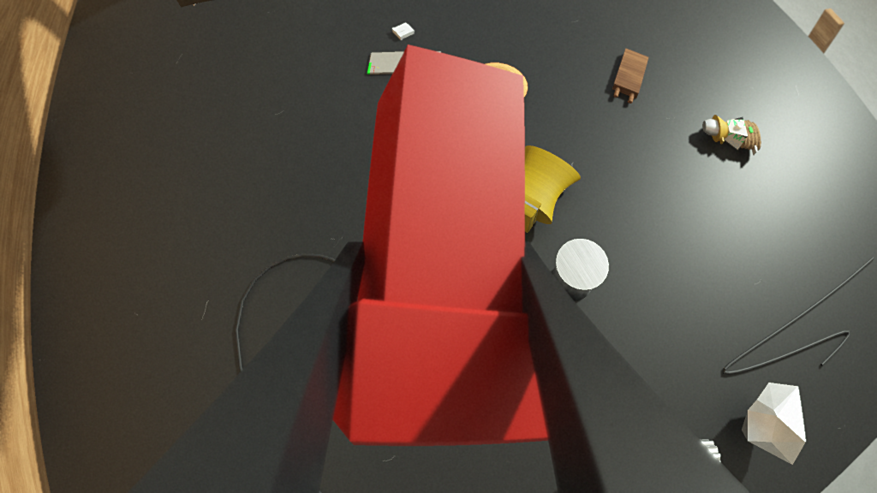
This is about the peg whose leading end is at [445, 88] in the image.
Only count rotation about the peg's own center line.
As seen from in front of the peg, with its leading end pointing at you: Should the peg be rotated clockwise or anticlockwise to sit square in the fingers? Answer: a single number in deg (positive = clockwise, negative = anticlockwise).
19.9
